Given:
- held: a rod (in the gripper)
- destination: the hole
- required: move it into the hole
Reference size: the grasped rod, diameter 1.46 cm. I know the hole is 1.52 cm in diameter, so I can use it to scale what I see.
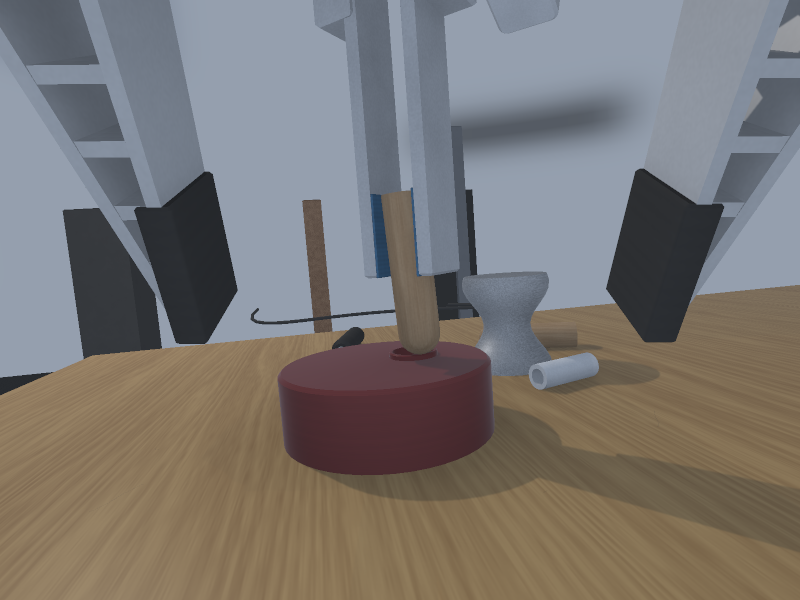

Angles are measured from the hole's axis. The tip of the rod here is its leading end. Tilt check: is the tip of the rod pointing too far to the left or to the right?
right
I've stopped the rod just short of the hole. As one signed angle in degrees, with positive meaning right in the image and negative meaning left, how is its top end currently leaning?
-2.7°
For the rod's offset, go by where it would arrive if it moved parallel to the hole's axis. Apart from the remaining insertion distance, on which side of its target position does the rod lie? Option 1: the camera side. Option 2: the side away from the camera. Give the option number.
1
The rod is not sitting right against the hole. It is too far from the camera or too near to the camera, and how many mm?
Too near to the camera, by 7 mm.
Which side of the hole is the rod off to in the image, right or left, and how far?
Right, 3 mm
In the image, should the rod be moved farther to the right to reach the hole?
No
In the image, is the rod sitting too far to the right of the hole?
Yes
